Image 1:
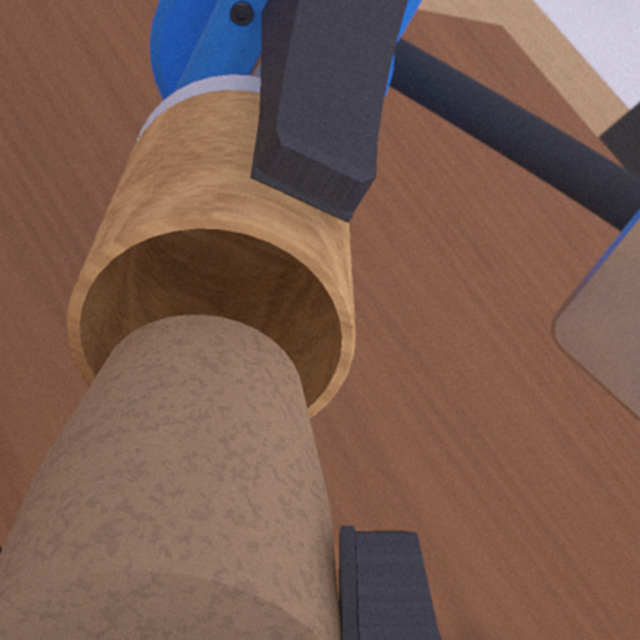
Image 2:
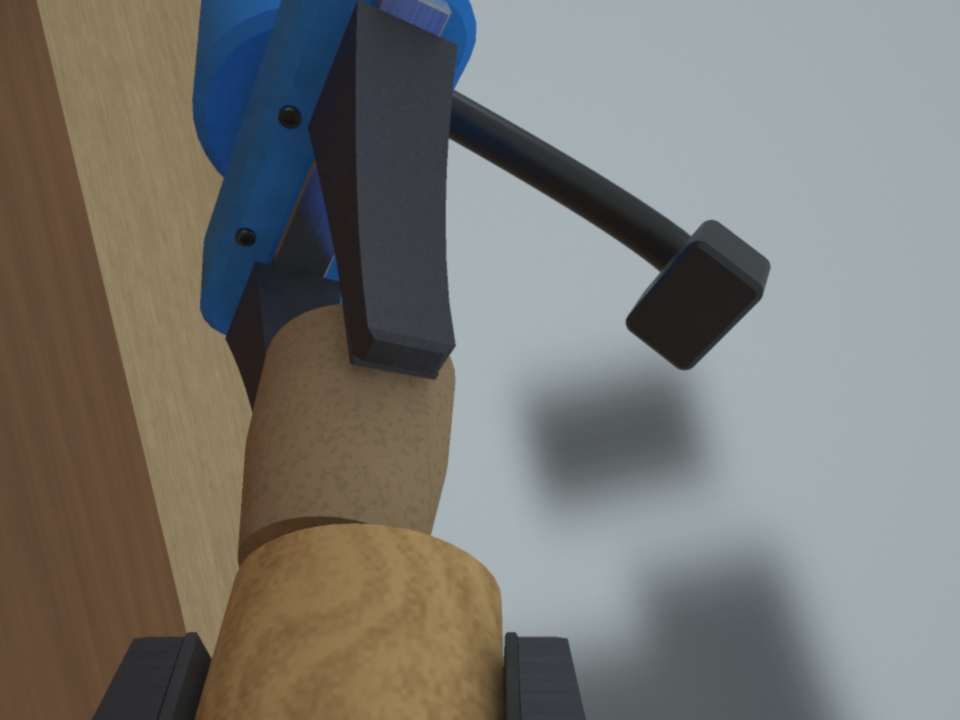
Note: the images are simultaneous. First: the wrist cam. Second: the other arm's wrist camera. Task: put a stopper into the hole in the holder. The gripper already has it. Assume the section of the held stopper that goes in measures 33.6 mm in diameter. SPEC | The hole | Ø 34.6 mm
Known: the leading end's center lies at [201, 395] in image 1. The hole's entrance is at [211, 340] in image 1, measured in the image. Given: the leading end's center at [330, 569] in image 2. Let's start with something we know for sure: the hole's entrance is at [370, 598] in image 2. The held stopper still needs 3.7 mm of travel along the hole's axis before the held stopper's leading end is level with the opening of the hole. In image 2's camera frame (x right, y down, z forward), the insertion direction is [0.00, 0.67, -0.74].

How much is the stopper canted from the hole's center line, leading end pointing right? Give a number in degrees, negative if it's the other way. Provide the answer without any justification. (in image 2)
+1
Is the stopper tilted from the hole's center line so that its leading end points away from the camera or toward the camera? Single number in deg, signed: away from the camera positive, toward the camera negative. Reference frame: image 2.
0
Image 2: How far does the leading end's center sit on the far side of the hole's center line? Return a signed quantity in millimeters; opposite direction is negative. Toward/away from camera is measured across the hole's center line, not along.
-0.6
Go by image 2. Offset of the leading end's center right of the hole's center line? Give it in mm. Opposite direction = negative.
-6.3
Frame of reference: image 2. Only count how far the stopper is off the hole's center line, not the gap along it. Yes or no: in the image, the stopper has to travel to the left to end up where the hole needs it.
No
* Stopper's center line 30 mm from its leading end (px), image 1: [168, 599]
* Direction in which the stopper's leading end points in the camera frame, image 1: [0.00, -0.49, 0.87]
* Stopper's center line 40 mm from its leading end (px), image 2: [361, 379]
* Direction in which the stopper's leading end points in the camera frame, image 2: [0.01, 0.68, -0.74]
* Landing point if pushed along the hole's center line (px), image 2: [326, 592]
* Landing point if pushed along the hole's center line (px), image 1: [205, 377]
